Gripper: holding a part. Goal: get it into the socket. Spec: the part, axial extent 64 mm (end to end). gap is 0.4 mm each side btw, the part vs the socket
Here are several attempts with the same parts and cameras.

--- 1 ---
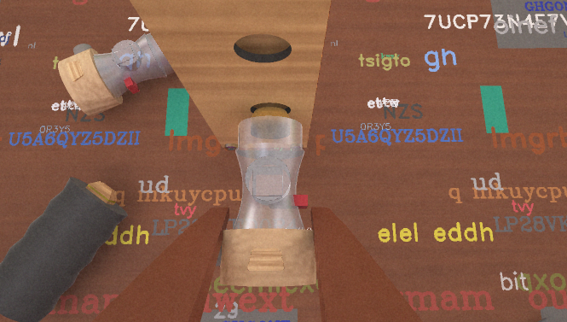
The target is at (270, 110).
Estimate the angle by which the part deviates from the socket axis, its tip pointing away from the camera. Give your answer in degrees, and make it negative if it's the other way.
0
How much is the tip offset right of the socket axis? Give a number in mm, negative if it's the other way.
0.0
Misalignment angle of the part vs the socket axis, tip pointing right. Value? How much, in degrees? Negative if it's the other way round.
0
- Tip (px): (270, 112)
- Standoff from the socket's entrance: 1.0 mm

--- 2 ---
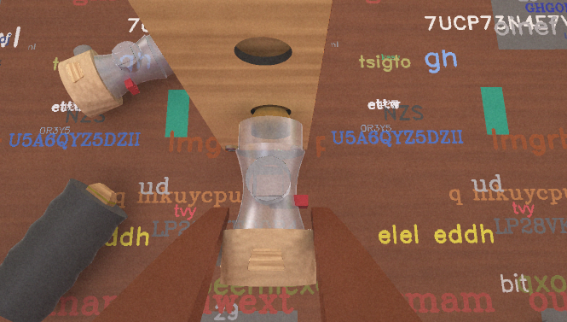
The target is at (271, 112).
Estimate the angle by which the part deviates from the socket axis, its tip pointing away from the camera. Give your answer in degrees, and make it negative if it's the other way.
0
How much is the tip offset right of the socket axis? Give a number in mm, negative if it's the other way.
0.0
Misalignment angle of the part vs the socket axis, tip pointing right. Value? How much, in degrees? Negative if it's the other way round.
0
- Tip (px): (271, 112)
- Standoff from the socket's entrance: 0.2 mm

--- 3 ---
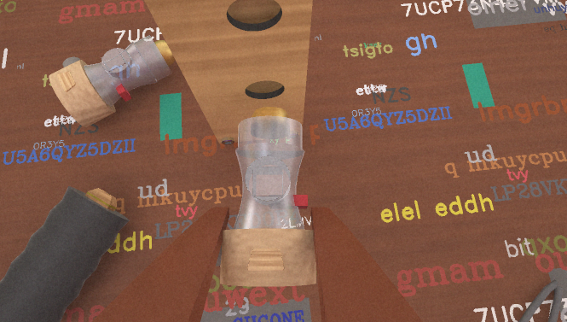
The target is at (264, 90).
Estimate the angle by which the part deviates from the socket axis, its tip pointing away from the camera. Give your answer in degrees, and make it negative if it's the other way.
-4
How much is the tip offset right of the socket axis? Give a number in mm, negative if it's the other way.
1.5
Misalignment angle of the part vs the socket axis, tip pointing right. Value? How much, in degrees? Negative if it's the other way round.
6
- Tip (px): (270, 112)
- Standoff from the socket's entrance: 10.4 mm

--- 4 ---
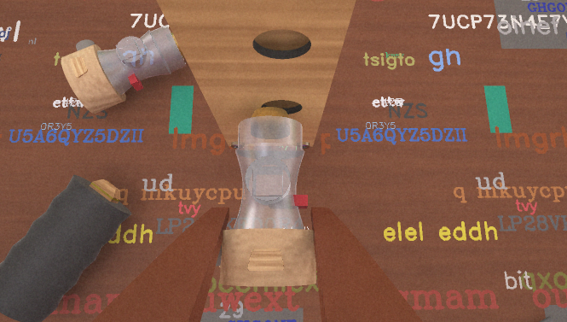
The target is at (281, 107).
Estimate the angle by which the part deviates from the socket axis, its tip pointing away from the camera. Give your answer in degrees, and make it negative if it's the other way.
0
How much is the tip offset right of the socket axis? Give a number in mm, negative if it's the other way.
-4.4
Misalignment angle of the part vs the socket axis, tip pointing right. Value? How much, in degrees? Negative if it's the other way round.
0
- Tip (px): (270, 112)
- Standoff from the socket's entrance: 1.5 mm

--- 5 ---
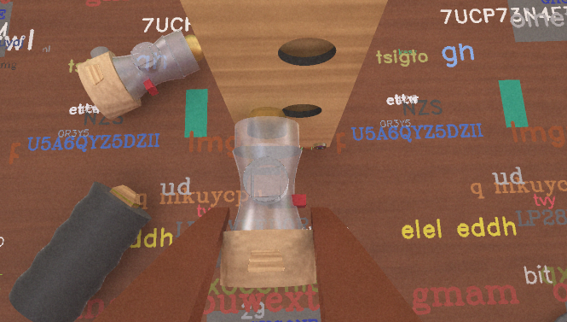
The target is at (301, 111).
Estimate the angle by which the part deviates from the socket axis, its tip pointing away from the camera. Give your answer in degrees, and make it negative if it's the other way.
0
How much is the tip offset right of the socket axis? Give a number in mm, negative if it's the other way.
-13.7
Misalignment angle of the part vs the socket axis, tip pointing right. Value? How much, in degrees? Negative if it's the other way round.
0
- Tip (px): (266, 112)
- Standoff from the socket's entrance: 0.1 mm

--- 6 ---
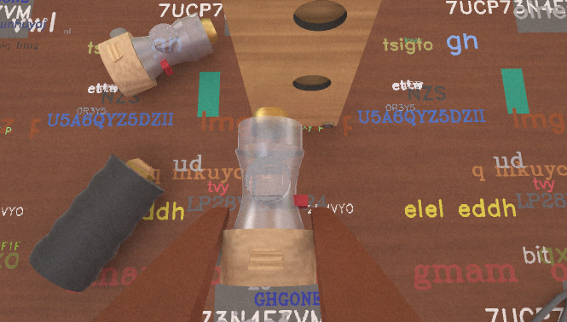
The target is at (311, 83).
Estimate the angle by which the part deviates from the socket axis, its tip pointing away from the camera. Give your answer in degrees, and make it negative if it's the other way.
0
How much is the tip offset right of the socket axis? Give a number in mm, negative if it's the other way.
-16.9
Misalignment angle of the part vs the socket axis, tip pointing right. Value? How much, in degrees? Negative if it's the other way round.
0
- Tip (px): (270, 112)
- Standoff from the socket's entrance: 14.9 mm

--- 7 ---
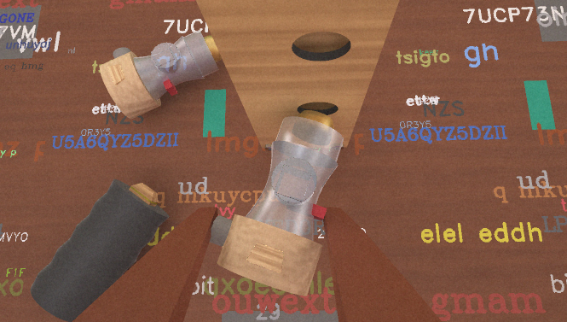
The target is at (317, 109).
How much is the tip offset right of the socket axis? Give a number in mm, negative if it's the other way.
-0.1
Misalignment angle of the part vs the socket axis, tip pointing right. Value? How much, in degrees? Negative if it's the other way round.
19
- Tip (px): (317, 117)
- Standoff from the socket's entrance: 2.6 mm

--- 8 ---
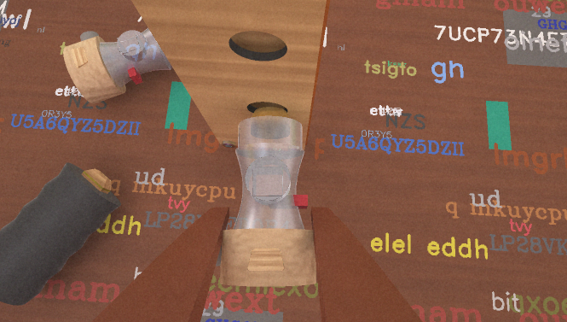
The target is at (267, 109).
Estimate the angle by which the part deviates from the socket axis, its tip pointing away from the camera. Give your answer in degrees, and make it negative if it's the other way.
0
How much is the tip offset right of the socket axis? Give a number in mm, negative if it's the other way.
1.3
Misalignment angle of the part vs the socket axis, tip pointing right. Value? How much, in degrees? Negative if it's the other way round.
-4
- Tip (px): (270, 112)
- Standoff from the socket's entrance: 0.6 mm
